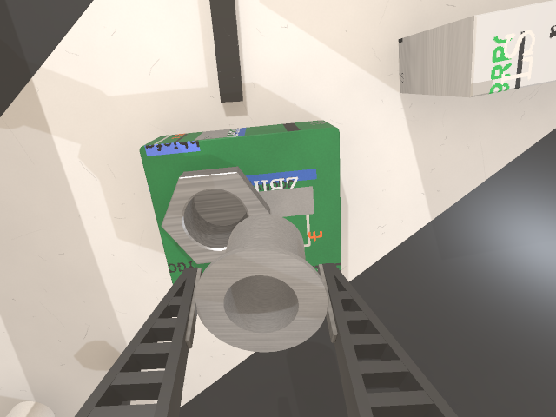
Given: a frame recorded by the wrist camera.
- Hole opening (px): [215, 220]
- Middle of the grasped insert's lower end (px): [266, 247]
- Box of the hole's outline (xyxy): [183, 190, 247, 248]
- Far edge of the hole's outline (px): [213, 248]
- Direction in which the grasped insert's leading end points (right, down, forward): [0.03, -0.43, 0.90]
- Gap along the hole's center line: 28 mm
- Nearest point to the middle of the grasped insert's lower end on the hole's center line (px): [207, 249]
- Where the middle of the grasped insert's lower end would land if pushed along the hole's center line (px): [264, 219]
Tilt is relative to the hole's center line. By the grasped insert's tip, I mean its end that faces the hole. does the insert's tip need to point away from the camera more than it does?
yes
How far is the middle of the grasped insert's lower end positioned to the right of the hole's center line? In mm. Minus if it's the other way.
23
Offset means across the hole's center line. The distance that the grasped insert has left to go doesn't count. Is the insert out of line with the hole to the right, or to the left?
right
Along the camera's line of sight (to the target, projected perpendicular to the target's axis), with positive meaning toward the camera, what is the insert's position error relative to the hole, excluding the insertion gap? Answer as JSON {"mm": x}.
{"mm": 4}
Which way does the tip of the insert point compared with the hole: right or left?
Right
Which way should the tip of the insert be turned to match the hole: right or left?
Left
